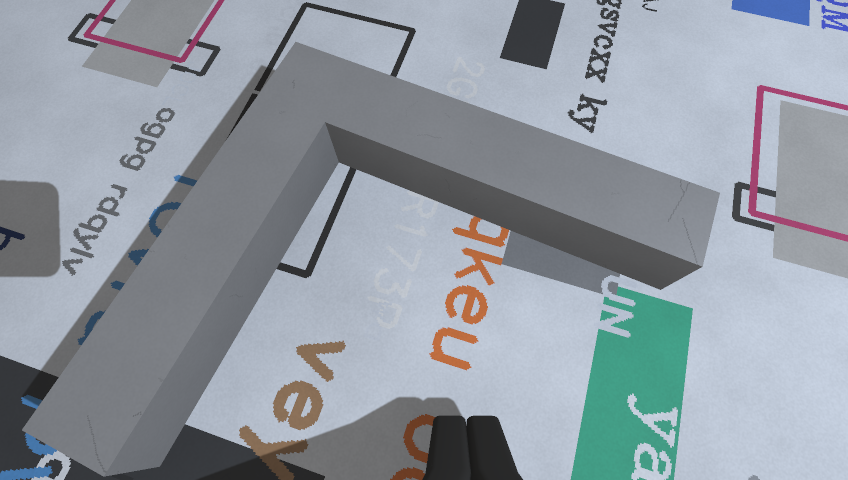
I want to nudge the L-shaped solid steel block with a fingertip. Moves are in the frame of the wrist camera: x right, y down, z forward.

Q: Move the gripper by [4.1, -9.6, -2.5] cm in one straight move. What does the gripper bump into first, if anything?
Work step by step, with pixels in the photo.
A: Path of the gripper's tip: [465, 436] to [675, 22]
Height above the table: 1.0 cm to 6.7 cm
Nothing is in the way.
Answer: Nothing

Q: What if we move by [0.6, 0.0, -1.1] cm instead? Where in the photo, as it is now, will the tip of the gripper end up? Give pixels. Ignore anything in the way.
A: [495, 457]
